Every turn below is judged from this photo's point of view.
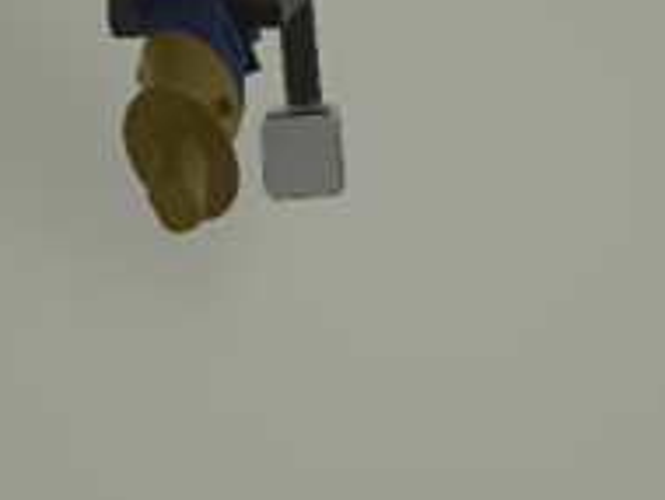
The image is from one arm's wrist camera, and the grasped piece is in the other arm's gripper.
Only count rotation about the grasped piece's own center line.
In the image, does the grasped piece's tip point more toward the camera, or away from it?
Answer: toward

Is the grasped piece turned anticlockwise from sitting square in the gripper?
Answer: yes

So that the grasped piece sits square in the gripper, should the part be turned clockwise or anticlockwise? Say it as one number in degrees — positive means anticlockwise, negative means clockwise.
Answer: -16
